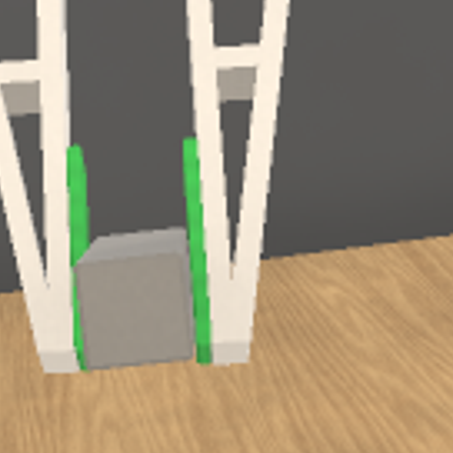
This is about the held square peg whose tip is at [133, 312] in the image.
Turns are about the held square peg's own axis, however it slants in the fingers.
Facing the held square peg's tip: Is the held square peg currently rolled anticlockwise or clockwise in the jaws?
Anticlockwise
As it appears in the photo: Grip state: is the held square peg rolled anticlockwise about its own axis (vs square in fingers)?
Yes
